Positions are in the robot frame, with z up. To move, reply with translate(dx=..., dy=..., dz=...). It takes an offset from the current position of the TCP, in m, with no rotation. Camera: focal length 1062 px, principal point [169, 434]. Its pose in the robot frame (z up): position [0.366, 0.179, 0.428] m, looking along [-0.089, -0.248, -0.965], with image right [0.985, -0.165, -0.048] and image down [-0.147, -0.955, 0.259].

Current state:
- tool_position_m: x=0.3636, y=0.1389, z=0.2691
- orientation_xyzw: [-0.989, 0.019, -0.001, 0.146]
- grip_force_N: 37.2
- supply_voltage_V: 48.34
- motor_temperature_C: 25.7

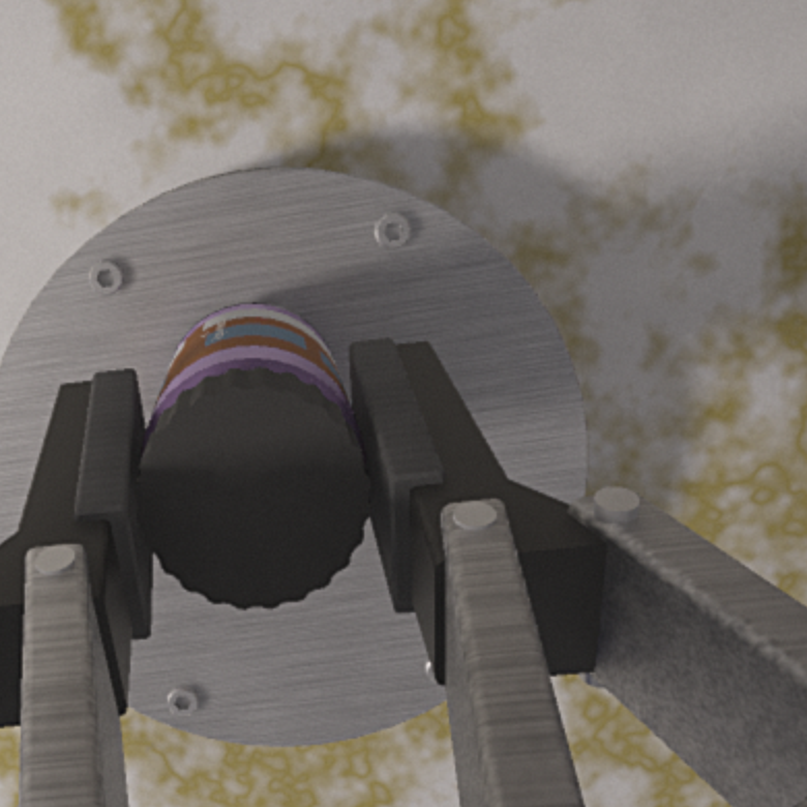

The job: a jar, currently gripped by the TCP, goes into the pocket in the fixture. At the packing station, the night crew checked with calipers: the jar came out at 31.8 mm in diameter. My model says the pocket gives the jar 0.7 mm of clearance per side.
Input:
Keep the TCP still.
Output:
translate(dx=0.0000, dy=0.0000, dz=0.0000)
